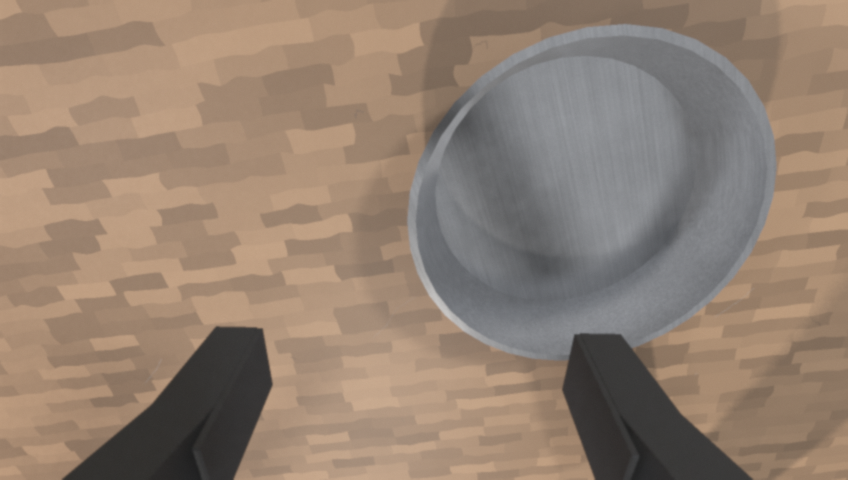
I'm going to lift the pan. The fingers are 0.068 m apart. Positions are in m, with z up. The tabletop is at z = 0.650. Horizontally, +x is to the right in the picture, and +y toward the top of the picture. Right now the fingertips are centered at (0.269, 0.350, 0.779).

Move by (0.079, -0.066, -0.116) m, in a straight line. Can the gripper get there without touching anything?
No.
